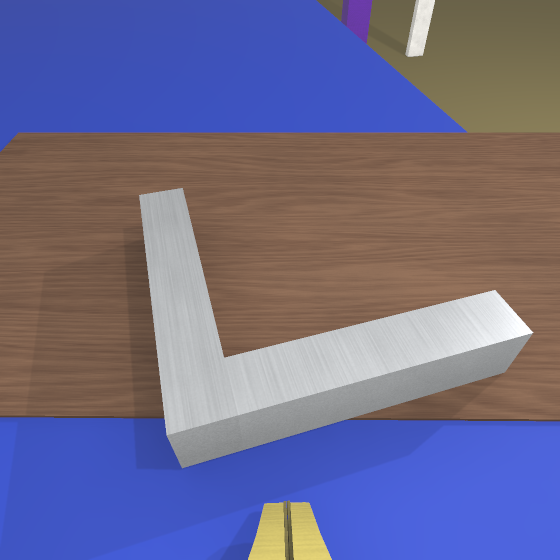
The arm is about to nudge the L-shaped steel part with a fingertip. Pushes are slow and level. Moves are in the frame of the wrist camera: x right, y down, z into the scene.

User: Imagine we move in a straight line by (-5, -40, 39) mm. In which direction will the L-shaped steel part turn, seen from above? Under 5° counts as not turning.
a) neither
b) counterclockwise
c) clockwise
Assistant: a
